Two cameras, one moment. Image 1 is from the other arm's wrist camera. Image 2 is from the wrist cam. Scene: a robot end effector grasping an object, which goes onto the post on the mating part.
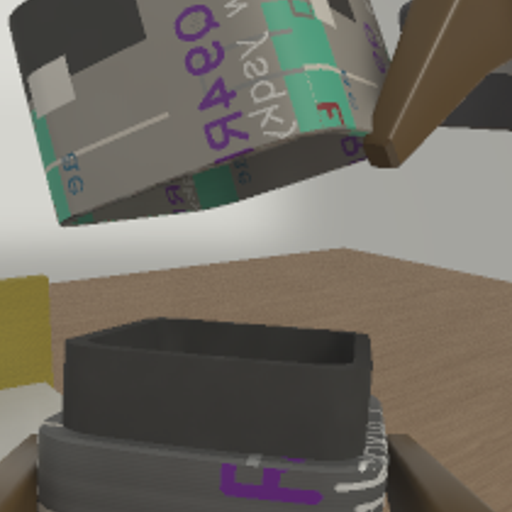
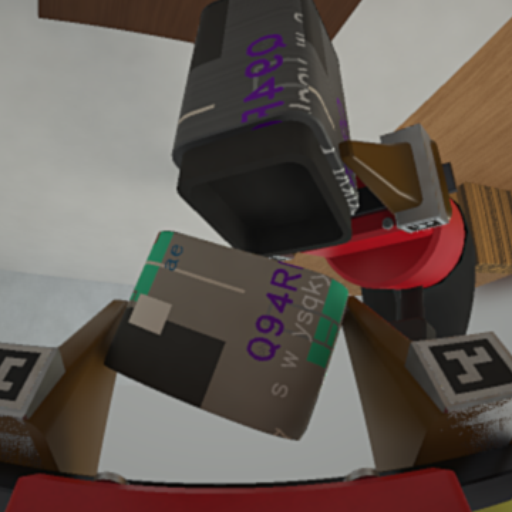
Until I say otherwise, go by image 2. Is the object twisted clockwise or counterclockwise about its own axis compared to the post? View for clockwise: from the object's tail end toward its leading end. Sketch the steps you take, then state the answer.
Across its leading end, its midline runs from [184, 262] to [345, 310]
Matched to the post, that would run from [194, 271] to [342, 303]
So it's rolled about 17° clockwise
So: Clockwise
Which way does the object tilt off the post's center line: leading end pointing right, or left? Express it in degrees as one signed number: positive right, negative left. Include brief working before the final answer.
Leading end at [261, 286]
30 mm back along its center line: [220, 395]
If it were straight, that would be at [255, 401]
The difference has a component of 36.1 px left
At about 4.15 px/mm, that's 36.1 / 4.15 = 8.7 mm
Its tail end leans asin(8.7 / 30) = 17° that way, so its leading end points right
So: 17
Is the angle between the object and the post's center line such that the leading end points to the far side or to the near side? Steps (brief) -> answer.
If it were straight, the object would be seen about 67° from end-on
It's seen about 78° from end-on
Its tail end leans 78 - 67 = 11° to the far side, so its leading end points to the near side
So: Near side
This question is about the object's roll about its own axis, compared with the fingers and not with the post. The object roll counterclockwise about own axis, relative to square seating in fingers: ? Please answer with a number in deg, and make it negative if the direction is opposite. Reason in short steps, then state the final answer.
Across its leading end, its midline runs from [184, 262] to [345, 310]
Square in the fingers, that would run from [180, 257] to [342, 313]
So it's rolled about 12° counterclockwise
So: 12
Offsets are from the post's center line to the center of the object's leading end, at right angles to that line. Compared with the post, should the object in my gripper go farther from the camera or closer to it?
It should go farther from the camera.
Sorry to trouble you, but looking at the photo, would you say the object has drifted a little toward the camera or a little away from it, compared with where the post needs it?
toward
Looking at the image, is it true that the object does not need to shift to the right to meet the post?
No
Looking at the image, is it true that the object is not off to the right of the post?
Yes
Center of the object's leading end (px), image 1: [254, 179]
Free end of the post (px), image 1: [238, 337]
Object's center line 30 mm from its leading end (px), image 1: [203, 6]
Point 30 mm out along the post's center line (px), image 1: [251, 140]
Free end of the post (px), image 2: [270, 216]
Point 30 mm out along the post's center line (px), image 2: [267, 312]
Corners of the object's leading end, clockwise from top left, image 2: [147, 222], [351, 280], [341, 329], [208, 288]
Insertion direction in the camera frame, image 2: [0.07, -0.83, 0.56]
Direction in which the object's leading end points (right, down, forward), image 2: [0.35, -0.87, 0.36]
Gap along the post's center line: 24.6 mm
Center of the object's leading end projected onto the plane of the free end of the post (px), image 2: [264, 207]
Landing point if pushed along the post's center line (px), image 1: [244, 334]
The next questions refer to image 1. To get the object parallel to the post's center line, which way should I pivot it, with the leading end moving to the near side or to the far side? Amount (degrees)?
Far side, 1°
